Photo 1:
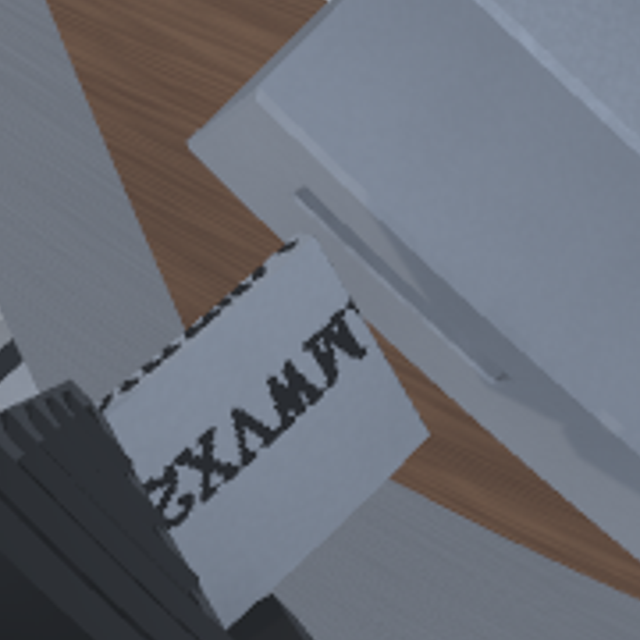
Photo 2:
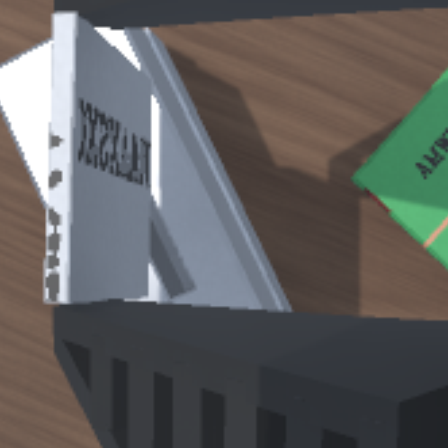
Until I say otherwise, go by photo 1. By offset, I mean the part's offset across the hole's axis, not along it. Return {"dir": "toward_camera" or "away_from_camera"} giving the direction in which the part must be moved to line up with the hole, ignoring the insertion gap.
{"dir": "away_from_camera"}
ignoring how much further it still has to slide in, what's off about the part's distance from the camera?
it's too close
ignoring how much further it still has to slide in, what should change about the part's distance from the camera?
make it farther
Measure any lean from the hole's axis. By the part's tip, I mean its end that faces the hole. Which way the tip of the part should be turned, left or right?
It should be turned to the left.
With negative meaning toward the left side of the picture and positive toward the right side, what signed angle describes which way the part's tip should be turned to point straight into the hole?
-4°
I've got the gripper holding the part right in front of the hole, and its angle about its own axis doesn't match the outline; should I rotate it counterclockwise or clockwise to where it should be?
Rotate it 26° counterclockwise.
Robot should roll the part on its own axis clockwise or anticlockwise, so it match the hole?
anticlockwise
